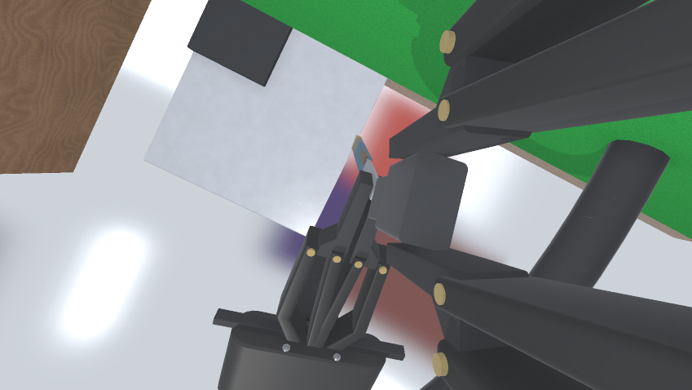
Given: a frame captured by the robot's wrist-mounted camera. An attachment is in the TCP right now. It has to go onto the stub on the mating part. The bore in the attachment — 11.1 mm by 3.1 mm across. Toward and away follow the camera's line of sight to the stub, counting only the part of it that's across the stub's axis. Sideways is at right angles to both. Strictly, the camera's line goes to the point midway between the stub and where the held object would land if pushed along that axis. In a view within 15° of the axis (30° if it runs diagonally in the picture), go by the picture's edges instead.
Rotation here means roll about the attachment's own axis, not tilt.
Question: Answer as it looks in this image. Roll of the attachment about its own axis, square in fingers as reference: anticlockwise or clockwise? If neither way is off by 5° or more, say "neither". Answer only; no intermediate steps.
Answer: Clockwise
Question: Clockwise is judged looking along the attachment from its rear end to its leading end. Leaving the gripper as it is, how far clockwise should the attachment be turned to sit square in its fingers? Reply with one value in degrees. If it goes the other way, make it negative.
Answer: -13
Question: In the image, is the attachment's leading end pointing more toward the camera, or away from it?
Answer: Away
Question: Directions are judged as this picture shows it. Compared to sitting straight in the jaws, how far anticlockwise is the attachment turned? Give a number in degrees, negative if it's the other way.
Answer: -13
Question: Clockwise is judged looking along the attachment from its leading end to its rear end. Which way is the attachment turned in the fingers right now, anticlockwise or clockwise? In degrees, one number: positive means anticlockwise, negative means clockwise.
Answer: 13
